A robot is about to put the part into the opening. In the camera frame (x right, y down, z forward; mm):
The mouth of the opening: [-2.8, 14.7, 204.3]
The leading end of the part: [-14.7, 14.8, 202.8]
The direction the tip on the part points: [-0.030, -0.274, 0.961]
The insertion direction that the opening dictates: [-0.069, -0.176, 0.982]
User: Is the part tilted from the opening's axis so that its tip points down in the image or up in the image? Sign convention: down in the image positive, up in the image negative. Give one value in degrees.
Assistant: -5.7
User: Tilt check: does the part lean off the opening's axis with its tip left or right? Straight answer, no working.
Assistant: right
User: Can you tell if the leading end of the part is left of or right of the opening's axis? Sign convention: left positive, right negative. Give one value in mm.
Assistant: 11.9
